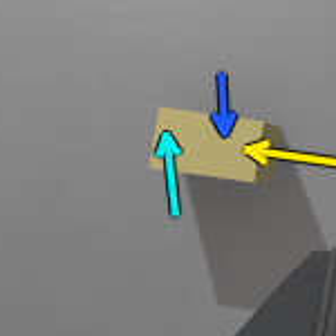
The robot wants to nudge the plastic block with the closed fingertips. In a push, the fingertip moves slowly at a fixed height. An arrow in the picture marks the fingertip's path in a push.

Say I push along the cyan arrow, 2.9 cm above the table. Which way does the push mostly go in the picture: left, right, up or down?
up

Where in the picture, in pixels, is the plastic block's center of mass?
(220, 146)

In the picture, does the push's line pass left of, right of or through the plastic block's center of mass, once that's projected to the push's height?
Left of it

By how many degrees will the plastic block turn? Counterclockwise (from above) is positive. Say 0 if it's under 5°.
-33
